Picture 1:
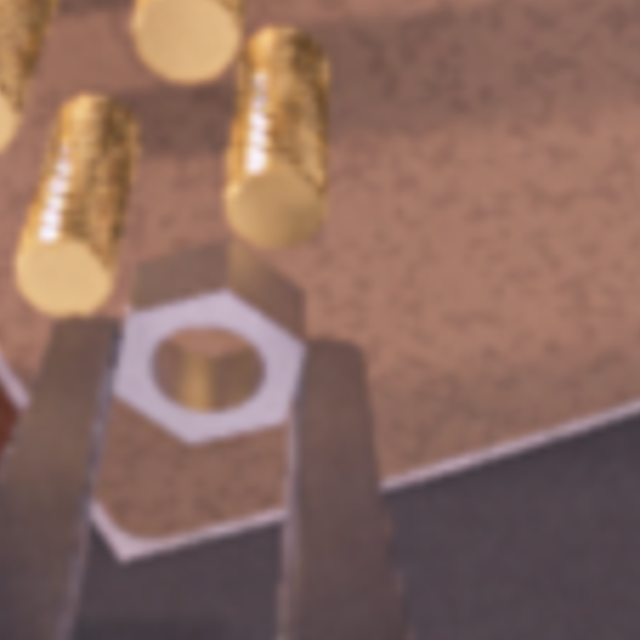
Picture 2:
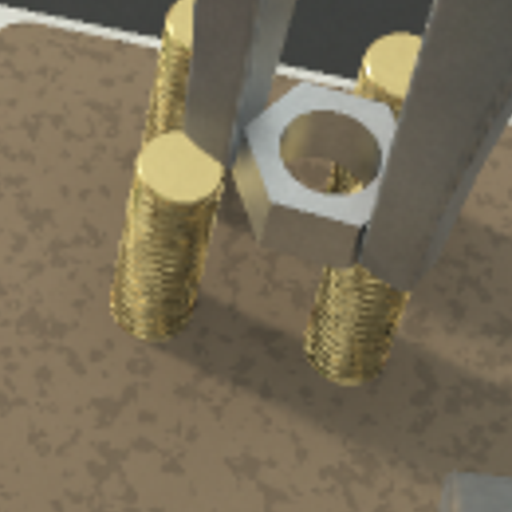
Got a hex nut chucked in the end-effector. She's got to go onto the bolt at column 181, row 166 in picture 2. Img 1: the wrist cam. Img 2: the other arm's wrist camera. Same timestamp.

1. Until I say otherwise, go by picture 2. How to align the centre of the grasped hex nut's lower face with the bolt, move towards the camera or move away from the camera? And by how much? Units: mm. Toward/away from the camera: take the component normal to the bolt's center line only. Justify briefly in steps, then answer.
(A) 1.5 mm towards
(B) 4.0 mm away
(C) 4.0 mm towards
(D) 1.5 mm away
Picture 2: leading end at (317, 199), bolt at (181, 166)
Picture 1: leading end at (213, 312), bolt at (63, 279)
Let g be the gap along the axis, d the offset away from picture 2's camera, and s the offset to the right in picture 2
s ≈ 14.9 mm
In picture 2 it looks -0.1 mm out along the axis: 0.59 g + 0.81 d - 0.04 s = -0.1
In picture 1 it looks -0.1 mm out along the axis: 0.62 g - 0.65 d - 0.44 s = -0.1
Solving: g = 6.3 mm, d = -4.0 mm
Final answer: B
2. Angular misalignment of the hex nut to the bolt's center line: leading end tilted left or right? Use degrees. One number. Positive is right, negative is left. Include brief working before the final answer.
Leading end at (317, 199)
10 mm back along its center line: (333, 143)
If it were straight, that would be at (333, 143)
The difference has a component of 0.0 px right
At about 9.86 px/mm, that's 0.0 / 9.86 = 0.0 mm
Its tail end leans asin(0.0 / 10) = 0° that way
Final answer: 0
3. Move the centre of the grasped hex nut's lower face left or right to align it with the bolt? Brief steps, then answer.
Leading end at (317, 199), bolt at (181, 166)
Gap along the axis ≈ 6.1 mm
Pushed straight on, it lands at (307, 231)
Its miss has a component of 138.7 px right
Scale that way ≈ 9.34 px/mm
Offset = 138.7 / 9.34 = 14.9 mm
Final answer: Left
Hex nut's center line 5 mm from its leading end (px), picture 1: (210, 345)
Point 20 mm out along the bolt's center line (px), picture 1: (31, 413)
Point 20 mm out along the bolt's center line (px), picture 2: (205, 54)
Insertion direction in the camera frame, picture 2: [-0.07, 0.69, 0.72]
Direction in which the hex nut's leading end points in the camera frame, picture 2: [-0.07, 0.69, 0.72]
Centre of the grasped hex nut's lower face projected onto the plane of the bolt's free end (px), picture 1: (217, 274)
